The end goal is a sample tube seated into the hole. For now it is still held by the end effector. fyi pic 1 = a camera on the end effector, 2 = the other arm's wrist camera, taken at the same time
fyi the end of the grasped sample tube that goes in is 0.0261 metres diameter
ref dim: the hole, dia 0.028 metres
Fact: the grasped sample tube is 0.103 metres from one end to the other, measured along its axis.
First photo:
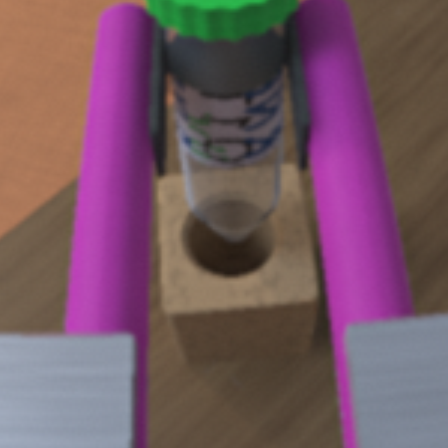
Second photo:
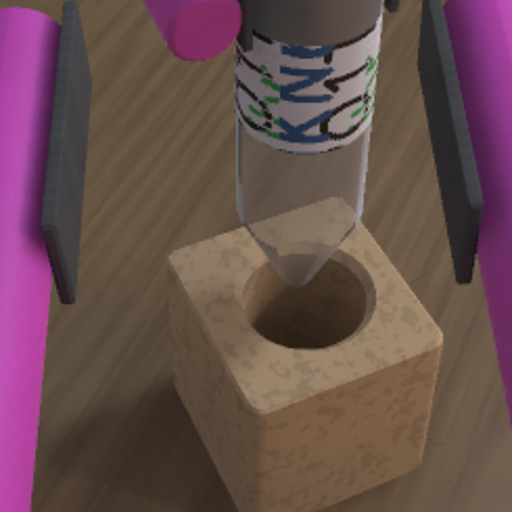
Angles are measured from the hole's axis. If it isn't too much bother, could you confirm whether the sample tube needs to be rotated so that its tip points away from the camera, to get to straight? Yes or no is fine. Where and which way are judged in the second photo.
No
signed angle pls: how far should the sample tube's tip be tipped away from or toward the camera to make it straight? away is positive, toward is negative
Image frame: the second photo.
-3°
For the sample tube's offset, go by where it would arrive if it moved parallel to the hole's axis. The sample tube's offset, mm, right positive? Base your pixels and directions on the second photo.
-2 mm
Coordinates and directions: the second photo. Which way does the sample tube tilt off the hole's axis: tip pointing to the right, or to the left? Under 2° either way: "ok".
ok
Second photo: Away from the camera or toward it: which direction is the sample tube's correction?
Toward the camera.
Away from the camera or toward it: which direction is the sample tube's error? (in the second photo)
Away from the camera.
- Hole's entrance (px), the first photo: [232, 234]
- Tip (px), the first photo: [235, 233]
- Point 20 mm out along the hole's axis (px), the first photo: [229, 200]
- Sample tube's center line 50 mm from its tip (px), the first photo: [230, 128]
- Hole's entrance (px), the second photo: [304, 294]
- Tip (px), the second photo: [296, 274]
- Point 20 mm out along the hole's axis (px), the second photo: [307, 231]
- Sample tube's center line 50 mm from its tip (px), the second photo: [303, 108]
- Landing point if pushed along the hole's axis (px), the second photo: [295, 288]
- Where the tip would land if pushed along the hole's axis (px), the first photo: [236, 240]
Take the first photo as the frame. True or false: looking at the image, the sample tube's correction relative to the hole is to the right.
False
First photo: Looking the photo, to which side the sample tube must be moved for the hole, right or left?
Left
